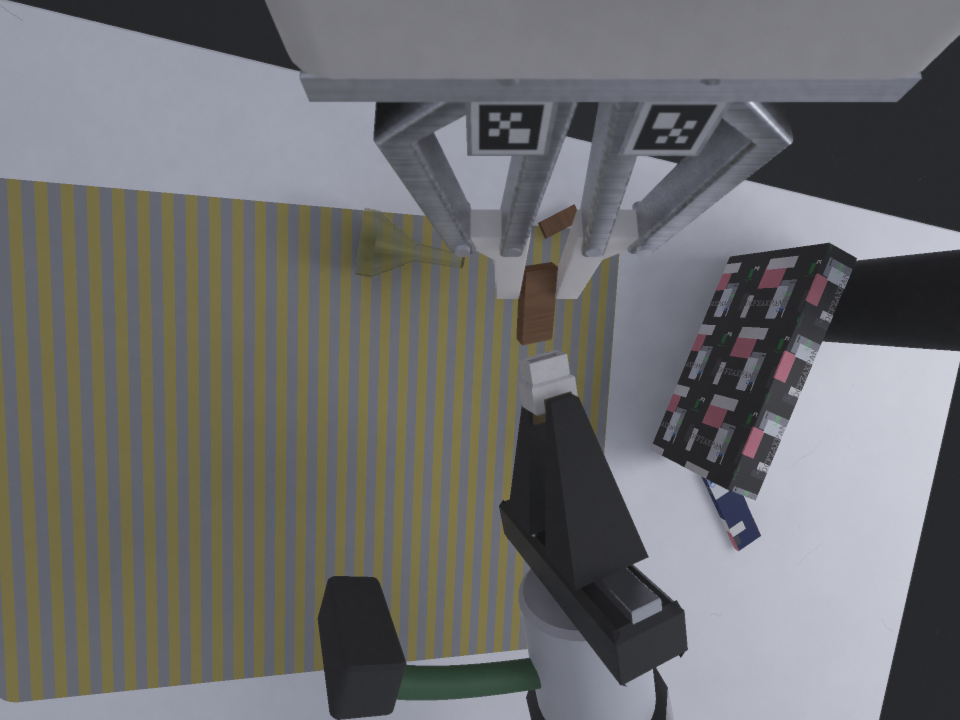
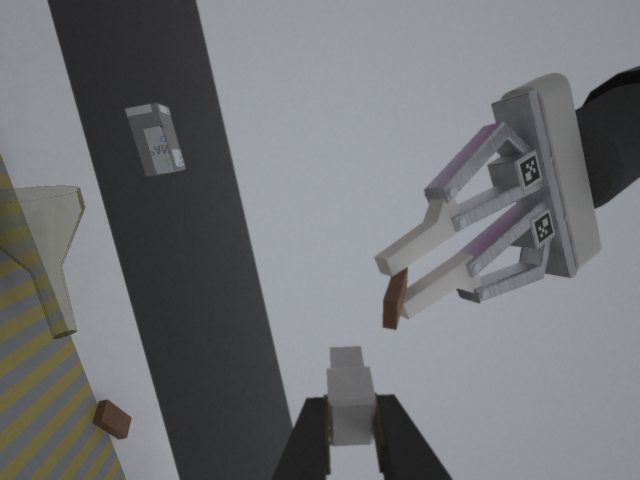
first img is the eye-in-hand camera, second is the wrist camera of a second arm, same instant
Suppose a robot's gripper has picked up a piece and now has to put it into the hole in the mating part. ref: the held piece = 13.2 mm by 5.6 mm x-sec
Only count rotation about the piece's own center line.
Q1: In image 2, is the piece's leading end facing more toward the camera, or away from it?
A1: Toward
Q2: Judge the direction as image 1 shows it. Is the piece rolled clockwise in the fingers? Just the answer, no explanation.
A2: No
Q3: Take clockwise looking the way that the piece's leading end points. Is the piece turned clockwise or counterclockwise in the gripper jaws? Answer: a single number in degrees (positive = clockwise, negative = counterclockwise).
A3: -21
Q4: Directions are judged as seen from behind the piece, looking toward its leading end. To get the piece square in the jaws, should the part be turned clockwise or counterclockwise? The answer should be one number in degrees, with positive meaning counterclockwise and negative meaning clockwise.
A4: -21
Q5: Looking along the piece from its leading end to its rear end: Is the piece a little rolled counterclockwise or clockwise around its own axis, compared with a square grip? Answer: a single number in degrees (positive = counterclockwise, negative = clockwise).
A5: -21
